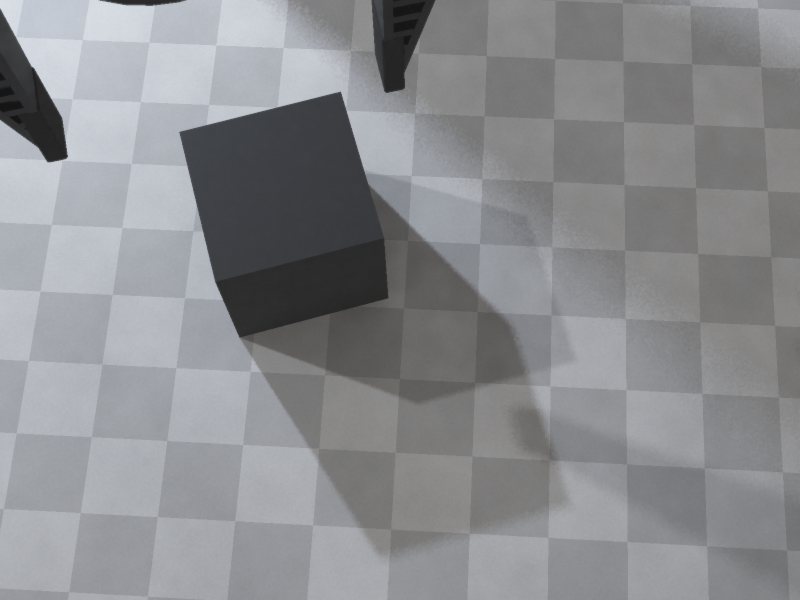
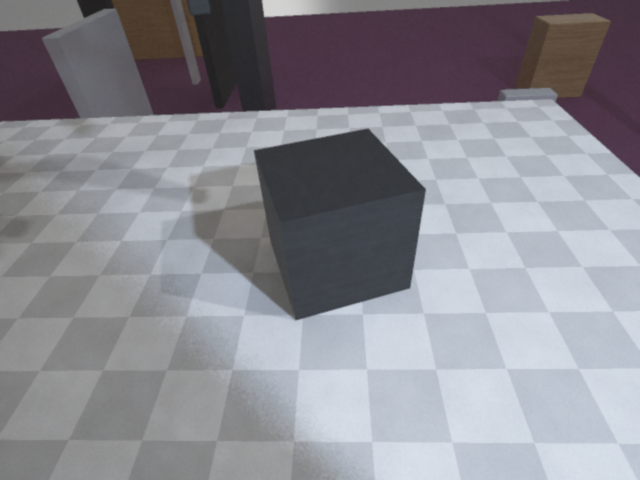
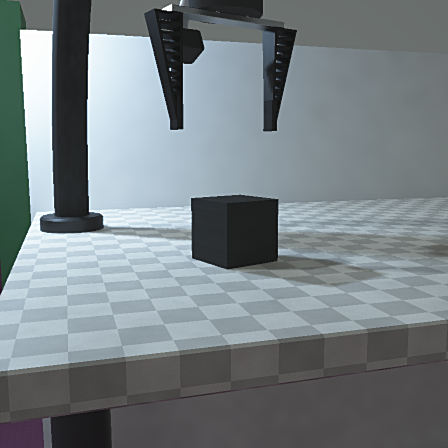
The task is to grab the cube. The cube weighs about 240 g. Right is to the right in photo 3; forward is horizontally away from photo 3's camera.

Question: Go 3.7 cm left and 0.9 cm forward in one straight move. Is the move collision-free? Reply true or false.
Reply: true
